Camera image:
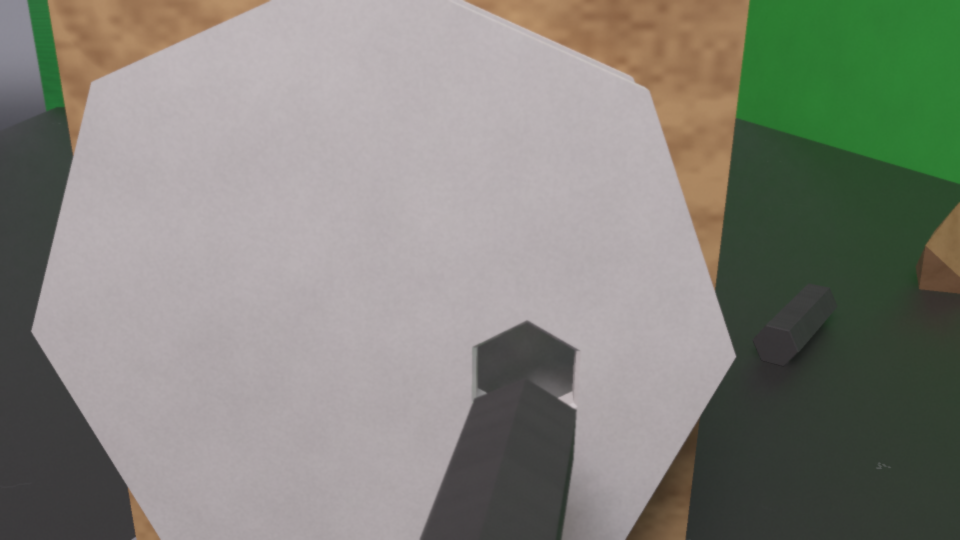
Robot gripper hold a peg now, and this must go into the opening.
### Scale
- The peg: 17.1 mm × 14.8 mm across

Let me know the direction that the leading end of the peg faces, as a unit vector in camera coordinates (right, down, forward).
[0.21, -0.39, 0.90]

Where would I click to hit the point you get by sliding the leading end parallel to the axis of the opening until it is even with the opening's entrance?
[525, 361]

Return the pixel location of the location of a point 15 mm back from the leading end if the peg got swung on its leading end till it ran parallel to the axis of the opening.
[523, 487]

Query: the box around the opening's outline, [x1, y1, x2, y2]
[475, 327, 576, 424]

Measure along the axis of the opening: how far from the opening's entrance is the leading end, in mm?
22.3 mm

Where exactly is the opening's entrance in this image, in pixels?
[525, 377]

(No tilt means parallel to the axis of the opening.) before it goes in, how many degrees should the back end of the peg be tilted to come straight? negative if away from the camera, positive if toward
+3.9°

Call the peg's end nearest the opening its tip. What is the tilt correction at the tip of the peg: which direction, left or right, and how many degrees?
Left, 8.1°

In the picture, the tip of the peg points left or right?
right

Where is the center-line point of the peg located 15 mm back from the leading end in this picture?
[507, 492]

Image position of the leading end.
[524, 427]

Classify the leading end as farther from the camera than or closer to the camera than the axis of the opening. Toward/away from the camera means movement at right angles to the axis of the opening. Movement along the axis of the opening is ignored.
Closer

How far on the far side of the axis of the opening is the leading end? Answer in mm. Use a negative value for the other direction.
-3.1
